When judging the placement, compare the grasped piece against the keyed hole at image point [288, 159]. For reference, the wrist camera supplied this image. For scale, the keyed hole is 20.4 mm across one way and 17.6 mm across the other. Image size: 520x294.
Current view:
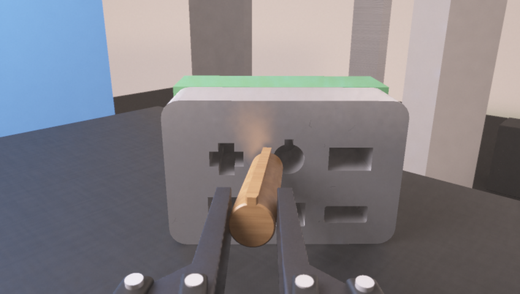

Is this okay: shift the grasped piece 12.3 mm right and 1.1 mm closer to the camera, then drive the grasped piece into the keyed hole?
No. Tilt the grasped piece's rear end 4.7° right and 7.3° farther from the camera, pivoting on its tip. Then make that move, and guide it straight in.
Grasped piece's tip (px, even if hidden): (267,167)
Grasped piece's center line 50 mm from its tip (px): (258,198)
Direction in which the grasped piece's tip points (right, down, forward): [0.09, -0.21, 0.97]
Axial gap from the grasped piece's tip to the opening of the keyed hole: 4.8 mm
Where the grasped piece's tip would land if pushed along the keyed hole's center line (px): (266,164)
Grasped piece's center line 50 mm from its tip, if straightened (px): (270,210)
